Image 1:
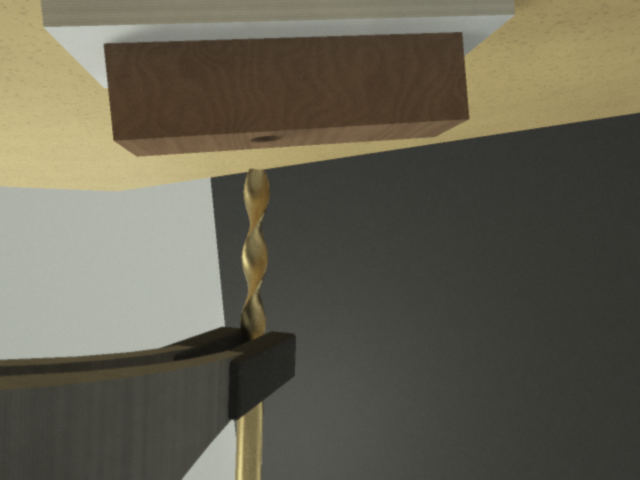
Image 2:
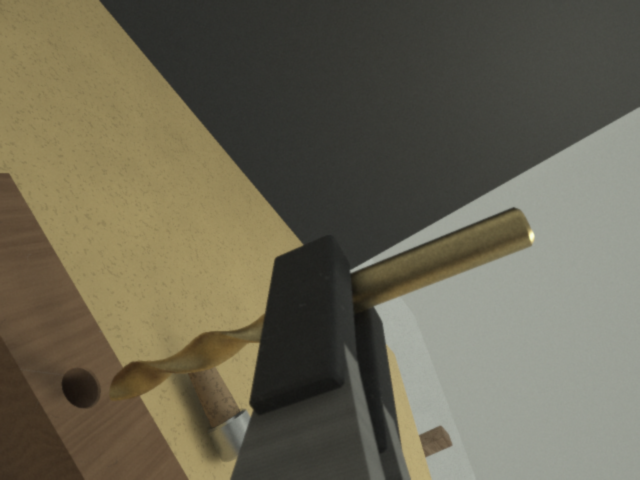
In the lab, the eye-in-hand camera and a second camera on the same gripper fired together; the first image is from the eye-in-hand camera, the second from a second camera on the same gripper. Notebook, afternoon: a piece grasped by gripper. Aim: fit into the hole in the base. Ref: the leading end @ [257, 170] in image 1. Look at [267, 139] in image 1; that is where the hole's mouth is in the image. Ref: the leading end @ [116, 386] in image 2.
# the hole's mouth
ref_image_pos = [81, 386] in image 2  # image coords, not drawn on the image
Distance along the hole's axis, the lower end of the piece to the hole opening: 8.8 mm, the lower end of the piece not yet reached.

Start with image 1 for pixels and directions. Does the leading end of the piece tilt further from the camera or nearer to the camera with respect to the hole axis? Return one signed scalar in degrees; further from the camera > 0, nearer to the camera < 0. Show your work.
If it were straight, the piece would be seen about 83° from end-on
It's seen about 82° from end-on
Its tail end leans 83 - 82 = 1° nearer to the camera, so its leading end points further from the camera
Answer: +1
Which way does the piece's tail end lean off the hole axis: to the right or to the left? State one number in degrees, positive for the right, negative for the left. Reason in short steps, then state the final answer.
Leading end at [257, 170]
50 mm back along its center line: [252, 343]
If it were straight, that would be at [273, 341]
The difference has a component of 21.5 px to the left
At about 3.47 px/mm, that's 21.5 / 3.47 = 6.2 mm
Its tail end leans asin(6.2 / 50) = 7° that way, so its leading end points to the right
Answer: -7
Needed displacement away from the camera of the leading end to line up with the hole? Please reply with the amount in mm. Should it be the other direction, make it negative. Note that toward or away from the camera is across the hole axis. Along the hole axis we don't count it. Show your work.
Image 1: leading end at [257, 170], hole at [267, 139]
Image 2: leading end at [116, 386], hole at [81, 386]
Let g be the gap along the axis, d the offset away from image 1's camera, and s the offset to the right in image 1
s ≈ -3.8 mm
In image 1 it looks 8.5 mm out along the axis: 0.98 g + 0.19 d = 8.5
In image 2 it looks 5.9 mm out along the axis: 0.72 g + 0.7 d - 0.03 s = 5.9
Solving: g = 8.8 mm, d = -0.8 mm
Answer: +0.8
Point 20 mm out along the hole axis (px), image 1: [274, 208]
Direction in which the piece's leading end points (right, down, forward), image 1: [0.03, -1.00, -0.01]
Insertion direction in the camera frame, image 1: [-0.09, -1.00, -0.03]
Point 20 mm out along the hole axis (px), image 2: [147, 348]
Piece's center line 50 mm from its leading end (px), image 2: [316, 307]
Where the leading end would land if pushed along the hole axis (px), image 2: [88, 402]
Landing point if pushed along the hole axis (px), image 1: [254, 139]
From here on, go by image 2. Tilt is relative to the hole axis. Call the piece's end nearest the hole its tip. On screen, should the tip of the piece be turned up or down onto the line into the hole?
down
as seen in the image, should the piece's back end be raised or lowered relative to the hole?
it should be raised.
